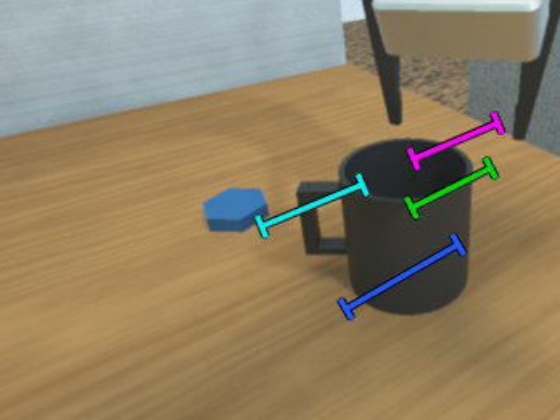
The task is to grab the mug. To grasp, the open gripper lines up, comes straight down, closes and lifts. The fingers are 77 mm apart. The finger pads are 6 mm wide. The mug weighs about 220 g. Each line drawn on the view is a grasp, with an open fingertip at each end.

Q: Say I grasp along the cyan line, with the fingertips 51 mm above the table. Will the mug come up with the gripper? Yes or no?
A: No
